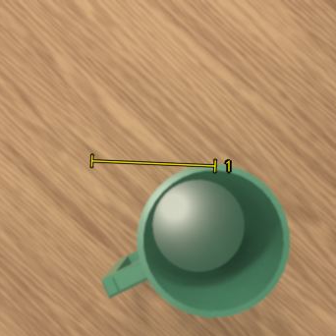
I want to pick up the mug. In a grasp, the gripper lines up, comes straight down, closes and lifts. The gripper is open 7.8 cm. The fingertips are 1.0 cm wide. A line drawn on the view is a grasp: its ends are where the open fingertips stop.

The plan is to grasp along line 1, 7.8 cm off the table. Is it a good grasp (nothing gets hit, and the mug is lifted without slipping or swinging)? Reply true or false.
false
